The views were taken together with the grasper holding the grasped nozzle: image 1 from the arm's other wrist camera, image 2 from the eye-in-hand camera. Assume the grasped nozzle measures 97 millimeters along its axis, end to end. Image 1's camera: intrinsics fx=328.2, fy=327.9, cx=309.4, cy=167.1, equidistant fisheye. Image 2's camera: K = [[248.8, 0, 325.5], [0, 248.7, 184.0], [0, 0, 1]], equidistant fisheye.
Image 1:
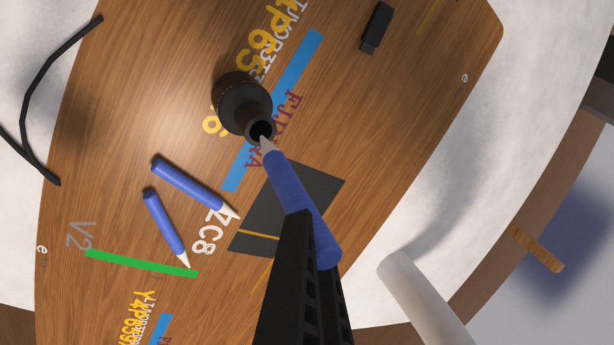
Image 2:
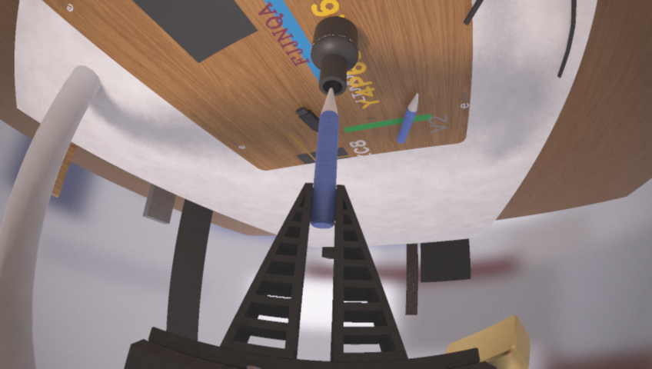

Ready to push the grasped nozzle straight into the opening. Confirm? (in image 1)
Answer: Not yet. Tilt the grasped nozzle's back end 2.9 degrees to the right, pivoting on its tip. Move the grasped nozzle 1.6 mm toward the top of the picture. Then push it straight in.
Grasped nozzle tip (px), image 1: (261, 136)
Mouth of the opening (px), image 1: (260, 131)
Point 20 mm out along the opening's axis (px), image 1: (271, 146)
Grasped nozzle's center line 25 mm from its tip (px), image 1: (272, 158)
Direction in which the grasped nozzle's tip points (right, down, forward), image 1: [-0.36, -0.52, 0.77]
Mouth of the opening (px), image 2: (332, 87)
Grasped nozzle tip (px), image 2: (331, 89)
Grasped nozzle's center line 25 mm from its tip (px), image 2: (329, 115)
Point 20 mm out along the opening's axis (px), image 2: (331, 108)
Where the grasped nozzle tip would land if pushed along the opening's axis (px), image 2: (331, 85)
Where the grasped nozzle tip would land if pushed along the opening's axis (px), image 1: (259, 134)
